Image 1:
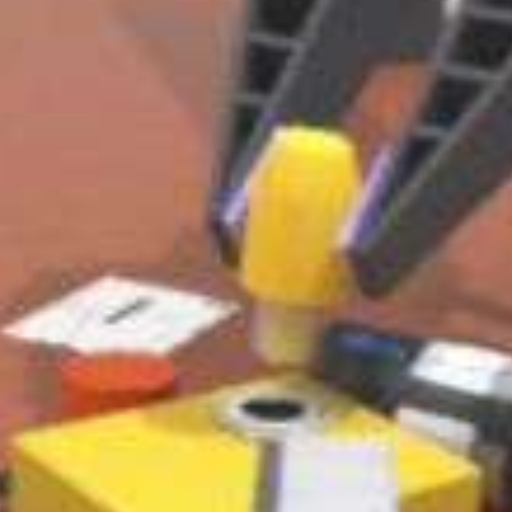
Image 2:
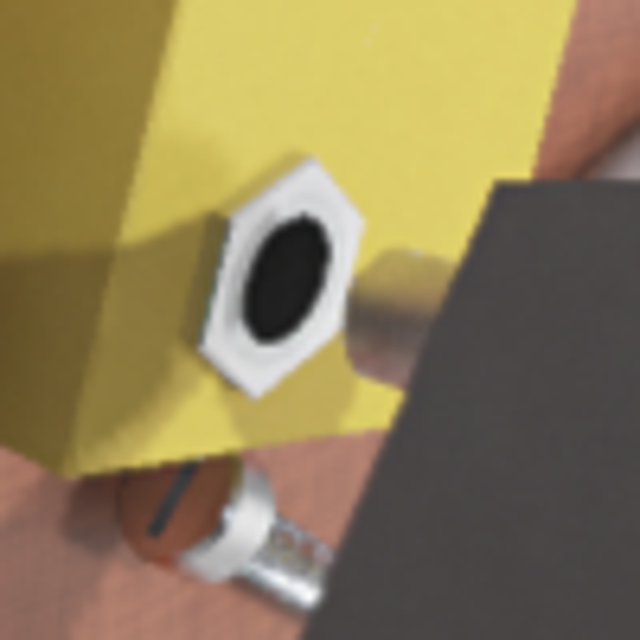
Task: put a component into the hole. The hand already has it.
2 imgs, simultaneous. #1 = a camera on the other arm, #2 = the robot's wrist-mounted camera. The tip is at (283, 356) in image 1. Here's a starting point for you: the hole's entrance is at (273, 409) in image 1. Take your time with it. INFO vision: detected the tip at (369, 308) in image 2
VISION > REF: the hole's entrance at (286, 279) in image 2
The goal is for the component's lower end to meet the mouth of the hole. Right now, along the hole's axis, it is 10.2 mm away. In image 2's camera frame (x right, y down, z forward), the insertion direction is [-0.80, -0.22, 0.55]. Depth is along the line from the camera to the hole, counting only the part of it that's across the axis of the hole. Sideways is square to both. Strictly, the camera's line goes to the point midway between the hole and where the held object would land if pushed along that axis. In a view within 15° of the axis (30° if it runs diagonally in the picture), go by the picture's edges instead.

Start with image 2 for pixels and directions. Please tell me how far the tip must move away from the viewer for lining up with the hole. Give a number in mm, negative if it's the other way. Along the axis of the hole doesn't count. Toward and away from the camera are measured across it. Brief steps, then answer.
Image 2: tip at (369, 308), hole at (286, 279)
Image 1: tip at (283, 356), hole at (273, 409)
Let g be the gap along the axis, d the offset away from image 2's camera, and s the offset downward in image 2
s ≈ -0.4 mm
In image 2 it looks 7.6 mm out along the axis: 0.82 g + 0.58 d = 7.6
In image 1 it looks 1.3 mm across the axis (right is positive): -0.92 d - 0.4 s = 1.3
Solving: g = 10.1 mm, d = -1.2 mm
Answer: 1.2
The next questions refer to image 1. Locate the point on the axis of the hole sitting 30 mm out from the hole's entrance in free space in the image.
(282, 248)
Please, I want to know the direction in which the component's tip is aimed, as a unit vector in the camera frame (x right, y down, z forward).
[-0.16, 0.86, 0.48]
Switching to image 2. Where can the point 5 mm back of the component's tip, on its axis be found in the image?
(416, 321)
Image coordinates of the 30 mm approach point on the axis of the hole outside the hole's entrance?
(562, 394)
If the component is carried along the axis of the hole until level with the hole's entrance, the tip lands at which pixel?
(281, 272)
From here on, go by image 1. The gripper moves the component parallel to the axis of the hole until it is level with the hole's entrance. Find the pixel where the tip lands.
(280, 409)
